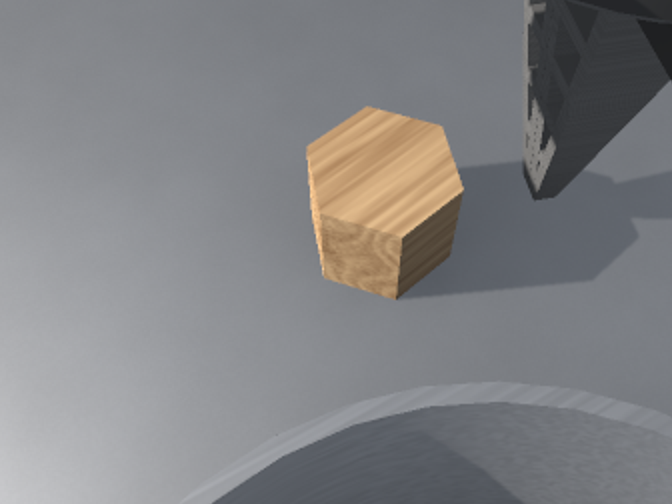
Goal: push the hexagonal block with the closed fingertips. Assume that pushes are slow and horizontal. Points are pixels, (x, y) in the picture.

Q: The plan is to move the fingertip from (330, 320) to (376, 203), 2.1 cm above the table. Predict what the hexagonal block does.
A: It slides along with almost no turn.
